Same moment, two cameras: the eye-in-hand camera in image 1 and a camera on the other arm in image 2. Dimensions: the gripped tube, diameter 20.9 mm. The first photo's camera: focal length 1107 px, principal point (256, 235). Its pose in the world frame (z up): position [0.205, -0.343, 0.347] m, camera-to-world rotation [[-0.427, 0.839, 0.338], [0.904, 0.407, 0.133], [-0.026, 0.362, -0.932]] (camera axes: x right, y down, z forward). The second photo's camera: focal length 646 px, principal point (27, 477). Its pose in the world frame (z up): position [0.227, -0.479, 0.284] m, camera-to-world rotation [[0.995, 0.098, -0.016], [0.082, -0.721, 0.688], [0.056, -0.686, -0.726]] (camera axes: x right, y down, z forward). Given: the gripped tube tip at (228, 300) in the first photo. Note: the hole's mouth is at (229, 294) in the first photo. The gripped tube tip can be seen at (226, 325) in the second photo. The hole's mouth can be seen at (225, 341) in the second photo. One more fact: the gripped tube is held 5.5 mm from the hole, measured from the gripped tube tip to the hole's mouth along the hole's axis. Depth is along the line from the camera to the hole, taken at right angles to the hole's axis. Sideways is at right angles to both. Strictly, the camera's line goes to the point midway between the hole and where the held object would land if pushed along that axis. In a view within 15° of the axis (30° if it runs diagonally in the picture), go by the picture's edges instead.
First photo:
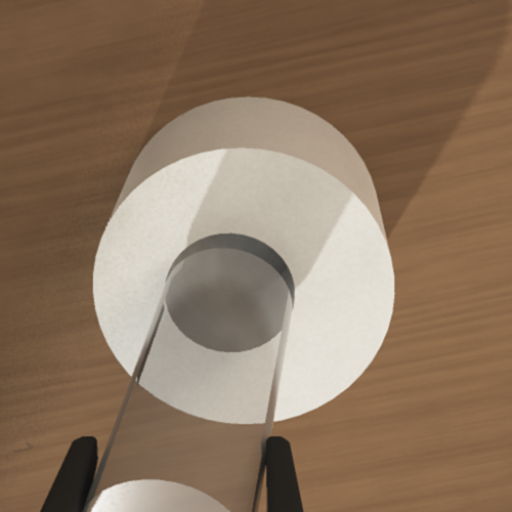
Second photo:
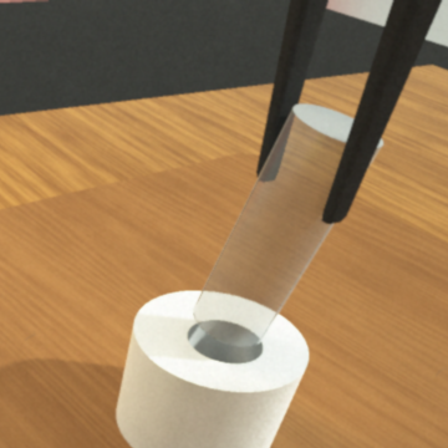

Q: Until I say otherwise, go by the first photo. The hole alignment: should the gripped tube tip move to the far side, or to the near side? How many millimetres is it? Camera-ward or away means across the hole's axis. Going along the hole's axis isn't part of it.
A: 1.2 mm to the far side
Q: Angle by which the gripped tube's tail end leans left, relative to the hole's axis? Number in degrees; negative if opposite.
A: +5
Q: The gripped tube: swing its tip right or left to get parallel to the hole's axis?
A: left
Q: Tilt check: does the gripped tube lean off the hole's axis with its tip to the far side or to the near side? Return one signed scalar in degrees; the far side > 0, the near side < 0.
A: -9
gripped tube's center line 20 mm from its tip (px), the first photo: (208, 375)
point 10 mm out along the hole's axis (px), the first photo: (226, 320)
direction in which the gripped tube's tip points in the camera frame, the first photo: [0.12, -0.49, 0.86]
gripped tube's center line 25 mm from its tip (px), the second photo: (271, 244)
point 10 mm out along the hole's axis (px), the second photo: (235, 310)
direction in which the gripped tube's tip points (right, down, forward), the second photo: [-0.23, 0.64, 0.73]
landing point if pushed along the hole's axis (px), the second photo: (221, 341)
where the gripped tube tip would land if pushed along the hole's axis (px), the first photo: (230, 287)
